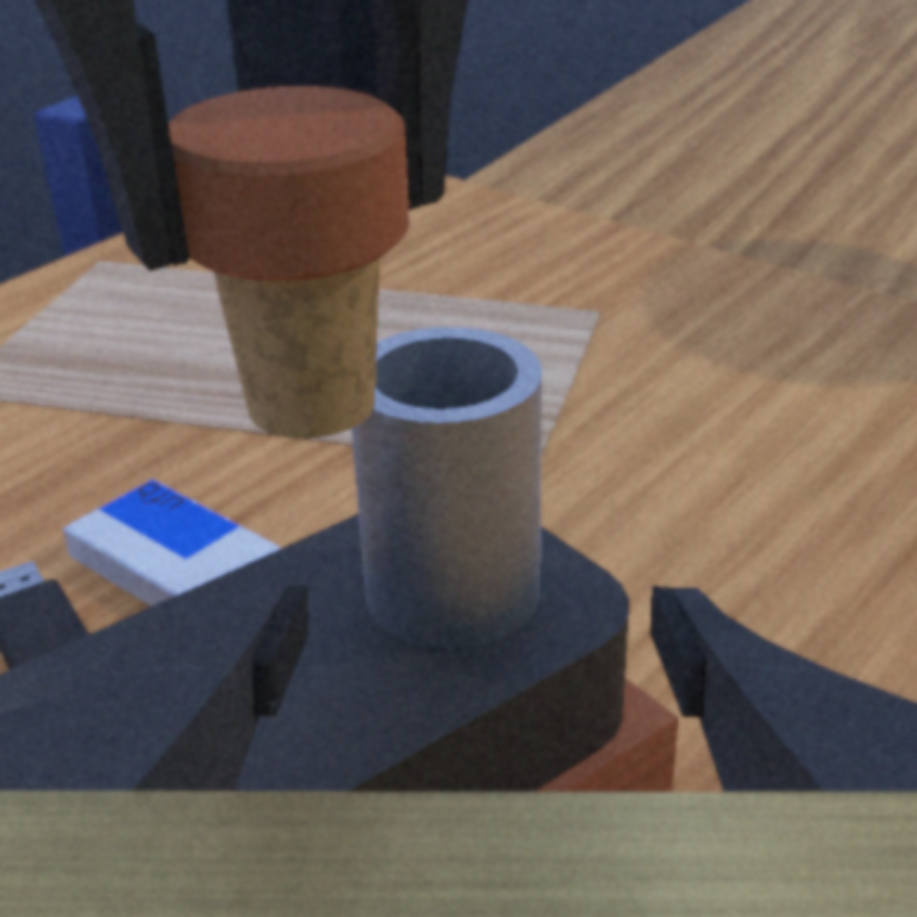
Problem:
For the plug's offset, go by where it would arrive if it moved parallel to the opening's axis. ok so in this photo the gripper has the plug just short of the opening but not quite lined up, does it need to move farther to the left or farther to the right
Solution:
farther to the right
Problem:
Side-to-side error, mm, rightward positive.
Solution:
-17.3 mm
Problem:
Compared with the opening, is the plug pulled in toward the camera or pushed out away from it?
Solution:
Pulled in
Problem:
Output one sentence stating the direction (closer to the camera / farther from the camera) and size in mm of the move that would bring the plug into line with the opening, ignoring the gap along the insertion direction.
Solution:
Move it 8.9 mm farther from the camera.
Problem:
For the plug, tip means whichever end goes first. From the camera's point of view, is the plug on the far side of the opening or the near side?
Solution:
The near side
